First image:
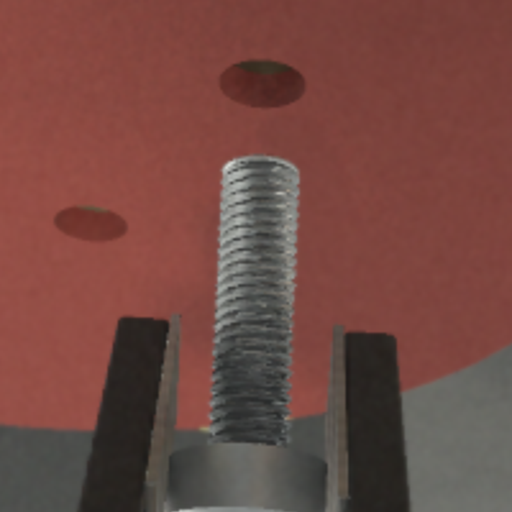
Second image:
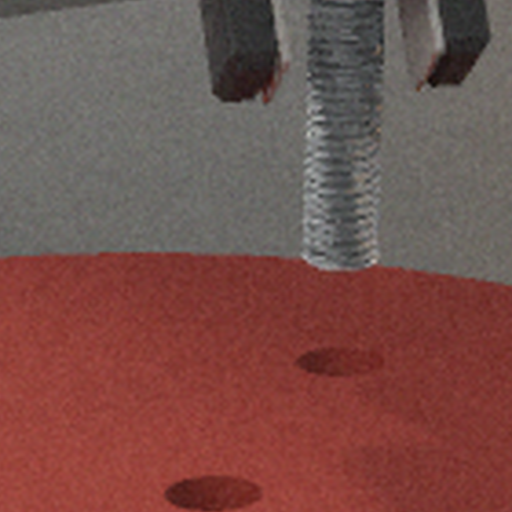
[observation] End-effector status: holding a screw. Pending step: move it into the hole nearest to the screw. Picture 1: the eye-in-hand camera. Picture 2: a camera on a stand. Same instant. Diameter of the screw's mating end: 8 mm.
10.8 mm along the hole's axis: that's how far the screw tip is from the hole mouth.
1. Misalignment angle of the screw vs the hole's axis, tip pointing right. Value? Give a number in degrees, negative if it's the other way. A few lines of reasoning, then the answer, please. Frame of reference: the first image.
Tip at (261, 169)
30 mm back along its center line: (248, 457)
If it were straight, that would be at (242, 447)
The difference has a component of 5.8 px right
At about 10.69 px/mm, that's 5.8 / 10.69 = 0.5 mm
Its tail end leans asin(0.5 / 30) = 1° that way, so its tip points left
=> -1

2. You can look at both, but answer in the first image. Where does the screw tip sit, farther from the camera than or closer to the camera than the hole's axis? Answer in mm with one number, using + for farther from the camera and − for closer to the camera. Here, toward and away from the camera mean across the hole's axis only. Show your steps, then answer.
The first image: tip at (261, 169), hole at (262, 84)
The second image: tip at (340, 258), hole at (340, 361)
Let g be the gap along the axis, d the offset away from the first image's camera, and s the offset to the right in the first image
s ≈ 0.4 mm
In the first image it looks 8.6 mm out along the axis: 0.84 g + 0.55 d = 8.6
In the second image it looks 10.5 mm out along the axis: 0.95 g - 0.31 d + 0.07 s = 10.5
Solving: g = 10.8 mm, d = -0.8 mm
=> -0.8

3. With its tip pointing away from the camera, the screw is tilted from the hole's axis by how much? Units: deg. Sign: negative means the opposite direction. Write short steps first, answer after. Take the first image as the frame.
If it were straight, the screw would be seen about 60° from end-on
It's seen about 65° from end-on
Its tail end leans 65 - 60 = 5° farther from the camera, so its tip points closer to the camera
=> -5
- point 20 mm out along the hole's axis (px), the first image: (251, 252)
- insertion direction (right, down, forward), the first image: [0.07, -0.86, 0.50]
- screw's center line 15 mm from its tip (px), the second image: (343, 121)
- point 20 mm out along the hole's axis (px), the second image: (336, 174)
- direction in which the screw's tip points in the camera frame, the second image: [0.00, 0.96, 0.27]
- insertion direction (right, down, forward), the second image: [0.03, 0.98, 0.18]
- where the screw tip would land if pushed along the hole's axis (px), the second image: (342, 359)
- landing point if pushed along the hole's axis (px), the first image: (266, 81)

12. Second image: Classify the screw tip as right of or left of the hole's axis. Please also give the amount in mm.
0.3 mm right
